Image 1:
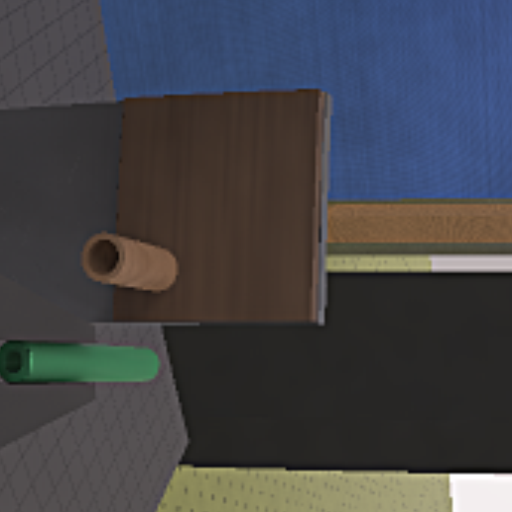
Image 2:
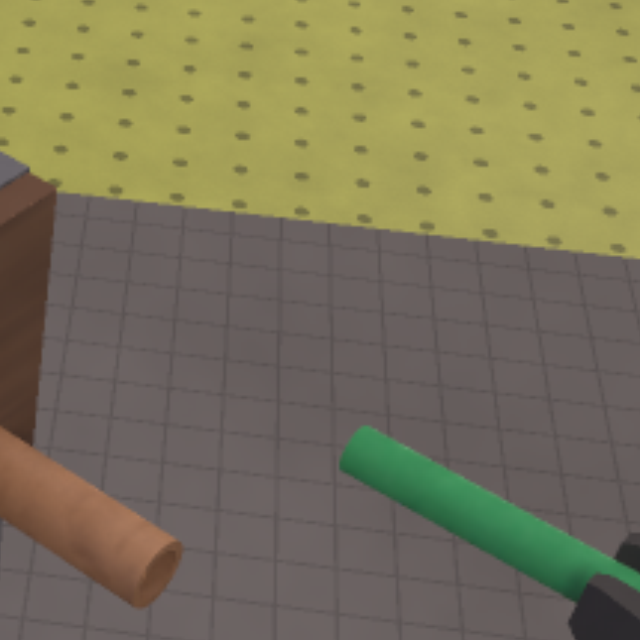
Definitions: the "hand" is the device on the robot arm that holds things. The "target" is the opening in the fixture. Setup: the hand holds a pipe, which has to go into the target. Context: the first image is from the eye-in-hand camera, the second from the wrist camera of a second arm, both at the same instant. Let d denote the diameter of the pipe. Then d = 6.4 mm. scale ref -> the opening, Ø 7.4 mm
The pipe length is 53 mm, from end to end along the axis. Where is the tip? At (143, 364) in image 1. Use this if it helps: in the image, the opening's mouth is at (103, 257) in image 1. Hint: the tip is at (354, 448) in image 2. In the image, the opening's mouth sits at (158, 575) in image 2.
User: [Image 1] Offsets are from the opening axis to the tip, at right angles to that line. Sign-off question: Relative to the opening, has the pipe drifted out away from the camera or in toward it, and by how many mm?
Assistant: In toward the camera, 17.3 mm
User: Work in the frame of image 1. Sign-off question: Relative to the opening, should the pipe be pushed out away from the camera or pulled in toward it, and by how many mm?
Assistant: Out away from the camera, 17.3 mm
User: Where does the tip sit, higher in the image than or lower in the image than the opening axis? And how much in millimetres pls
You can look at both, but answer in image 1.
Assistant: lower, 20.1 mm
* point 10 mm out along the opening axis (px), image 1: (82, 252)
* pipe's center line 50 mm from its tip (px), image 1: (23, 362)
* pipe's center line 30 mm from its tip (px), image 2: (576, 571)
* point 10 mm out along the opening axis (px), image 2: (222, 617)
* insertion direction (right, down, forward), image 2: [-0.74, -0.50, 0.45]
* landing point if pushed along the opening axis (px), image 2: (277, 404)
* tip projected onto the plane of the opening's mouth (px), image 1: (165, 364)
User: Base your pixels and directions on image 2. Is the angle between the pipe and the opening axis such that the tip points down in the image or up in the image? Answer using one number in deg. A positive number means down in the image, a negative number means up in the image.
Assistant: 1
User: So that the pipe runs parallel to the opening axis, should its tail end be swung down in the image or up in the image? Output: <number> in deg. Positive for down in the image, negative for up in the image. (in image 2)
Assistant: 1
